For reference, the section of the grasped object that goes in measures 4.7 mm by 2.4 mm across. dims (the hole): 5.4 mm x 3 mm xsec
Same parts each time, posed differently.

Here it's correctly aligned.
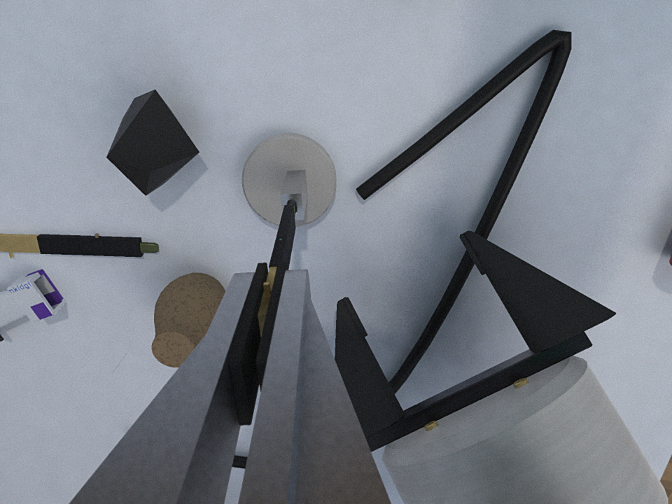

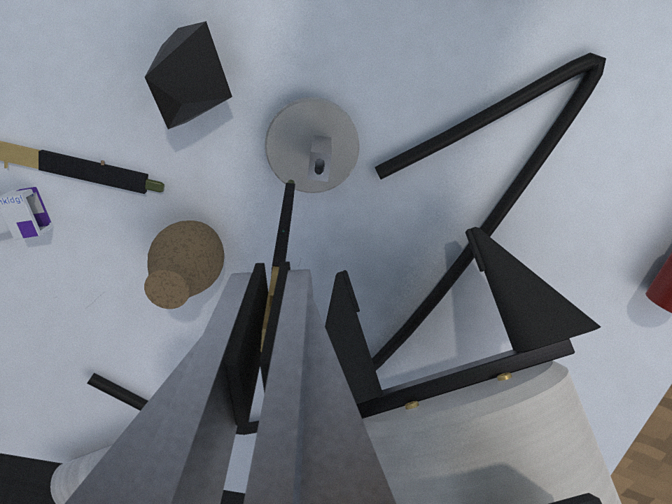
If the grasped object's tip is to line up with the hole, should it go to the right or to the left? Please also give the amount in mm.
8 mm right

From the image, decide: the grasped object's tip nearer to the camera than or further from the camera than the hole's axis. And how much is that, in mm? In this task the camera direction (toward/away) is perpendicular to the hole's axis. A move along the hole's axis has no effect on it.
5 mm further

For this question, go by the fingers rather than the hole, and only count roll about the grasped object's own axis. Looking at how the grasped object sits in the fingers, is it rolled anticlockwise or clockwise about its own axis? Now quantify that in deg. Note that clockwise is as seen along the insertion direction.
11° clockwise

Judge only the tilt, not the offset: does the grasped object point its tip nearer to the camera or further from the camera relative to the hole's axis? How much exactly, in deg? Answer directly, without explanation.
10° nearer

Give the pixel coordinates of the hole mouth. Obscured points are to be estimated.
(319, 167)

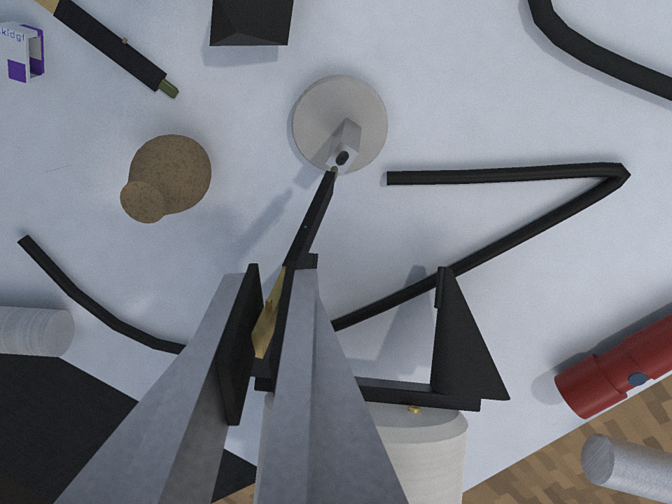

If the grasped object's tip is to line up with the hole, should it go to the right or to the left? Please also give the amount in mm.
1 mm right

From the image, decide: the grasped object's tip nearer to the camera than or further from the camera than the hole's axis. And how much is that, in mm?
1 mm further

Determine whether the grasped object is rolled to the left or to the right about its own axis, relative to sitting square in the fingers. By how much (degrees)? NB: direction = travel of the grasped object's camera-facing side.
9° right

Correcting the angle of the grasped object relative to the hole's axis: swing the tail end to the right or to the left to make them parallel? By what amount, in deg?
7° right

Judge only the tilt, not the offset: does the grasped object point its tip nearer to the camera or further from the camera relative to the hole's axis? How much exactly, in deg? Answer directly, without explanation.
11° nearer

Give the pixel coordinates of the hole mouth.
(341, 158)

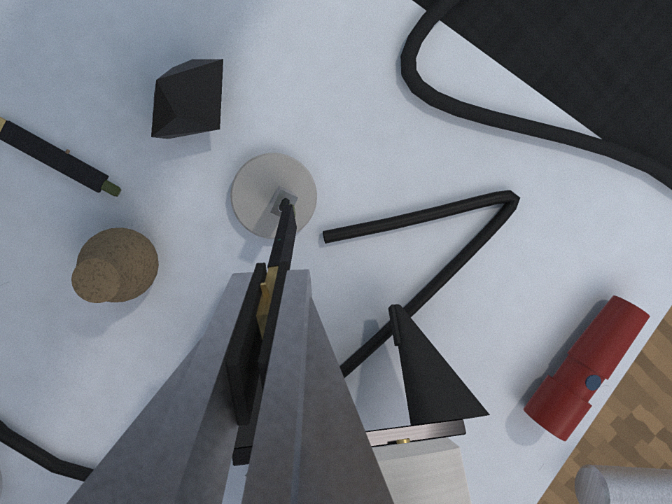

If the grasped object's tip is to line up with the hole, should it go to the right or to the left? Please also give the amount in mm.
2 mm left

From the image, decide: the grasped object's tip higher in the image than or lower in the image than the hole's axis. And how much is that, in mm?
0 mm

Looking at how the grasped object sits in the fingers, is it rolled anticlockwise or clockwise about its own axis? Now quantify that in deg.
6° anticlockwise

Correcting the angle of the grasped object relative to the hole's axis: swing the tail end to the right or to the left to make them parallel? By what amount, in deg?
7° right

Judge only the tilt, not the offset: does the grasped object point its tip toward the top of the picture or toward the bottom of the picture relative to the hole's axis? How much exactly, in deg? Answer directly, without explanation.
14° up

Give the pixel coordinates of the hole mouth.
(284, 205)

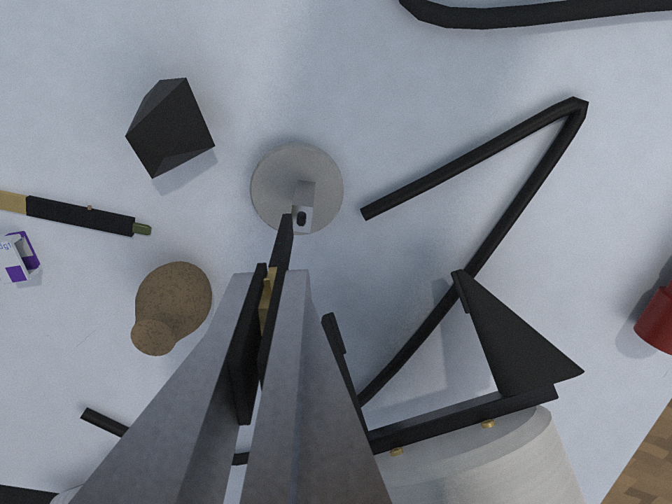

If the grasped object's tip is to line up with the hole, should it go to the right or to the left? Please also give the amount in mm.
4 mm right

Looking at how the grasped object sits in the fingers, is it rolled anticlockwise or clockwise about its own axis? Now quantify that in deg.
0°

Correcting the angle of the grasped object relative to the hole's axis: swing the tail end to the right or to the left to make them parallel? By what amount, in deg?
0°

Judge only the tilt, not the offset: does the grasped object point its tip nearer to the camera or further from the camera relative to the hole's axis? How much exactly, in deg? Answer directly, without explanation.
4° further

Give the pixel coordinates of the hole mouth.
(301, 219)

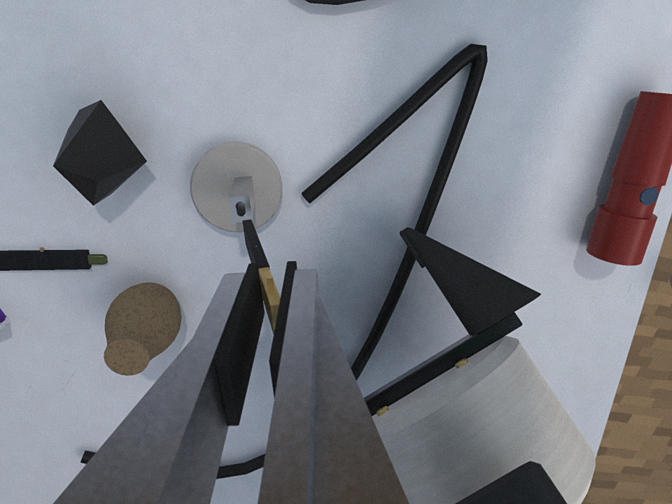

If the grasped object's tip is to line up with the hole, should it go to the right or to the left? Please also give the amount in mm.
3 mm left

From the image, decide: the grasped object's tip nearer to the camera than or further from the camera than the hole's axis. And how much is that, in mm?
2 mm further

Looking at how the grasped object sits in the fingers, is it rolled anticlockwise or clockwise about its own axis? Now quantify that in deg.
1° anticlockwise

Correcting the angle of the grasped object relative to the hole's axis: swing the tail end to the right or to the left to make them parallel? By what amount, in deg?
7° left

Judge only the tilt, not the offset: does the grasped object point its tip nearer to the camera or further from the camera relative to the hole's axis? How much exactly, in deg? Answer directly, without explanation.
5° further

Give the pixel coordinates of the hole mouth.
(240, 209)

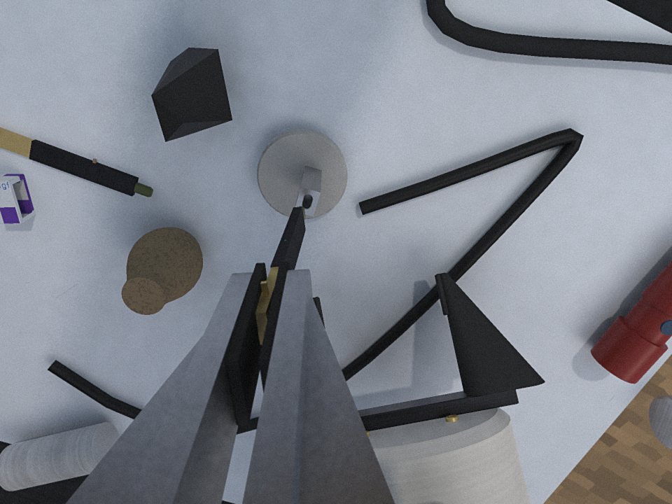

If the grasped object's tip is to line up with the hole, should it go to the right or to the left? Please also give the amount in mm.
1 mm right

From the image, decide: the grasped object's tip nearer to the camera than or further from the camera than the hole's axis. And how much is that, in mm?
0 mm

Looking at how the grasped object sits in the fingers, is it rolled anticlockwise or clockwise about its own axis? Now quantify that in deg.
4° anticlockwise

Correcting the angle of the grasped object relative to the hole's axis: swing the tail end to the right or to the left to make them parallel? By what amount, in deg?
3° right

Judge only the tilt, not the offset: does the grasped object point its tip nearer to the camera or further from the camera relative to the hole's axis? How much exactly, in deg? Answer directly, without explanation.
0°

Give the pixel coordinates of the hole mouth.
(307, 202)

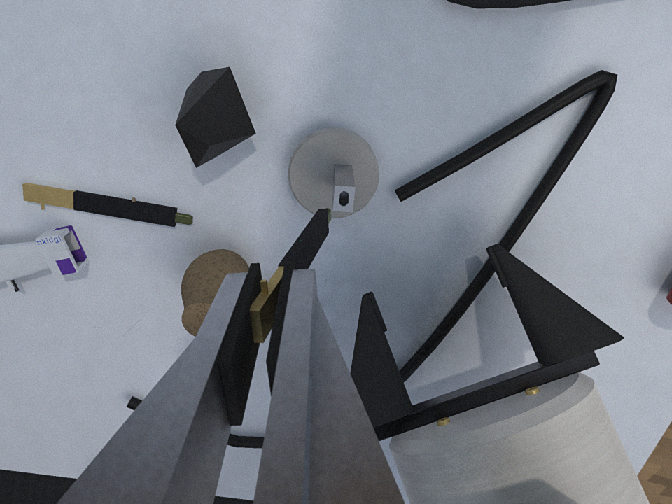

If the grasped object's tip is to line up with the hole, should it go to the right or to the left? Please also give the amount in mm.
5 mm right

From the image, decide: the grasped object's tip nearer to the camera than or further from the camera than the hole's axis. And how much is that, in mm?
1 mm further

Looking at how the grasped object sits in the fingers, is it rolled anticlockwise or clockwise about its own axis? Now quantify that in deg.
0°

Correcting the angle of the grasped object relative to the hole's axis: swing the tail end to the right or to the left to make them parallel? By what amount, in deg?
12° right

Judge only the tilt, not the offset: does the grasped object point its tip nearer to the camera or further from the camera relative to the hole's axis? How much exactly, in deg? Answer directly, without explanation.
2° further

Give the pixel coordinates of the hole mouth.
(343, 199)
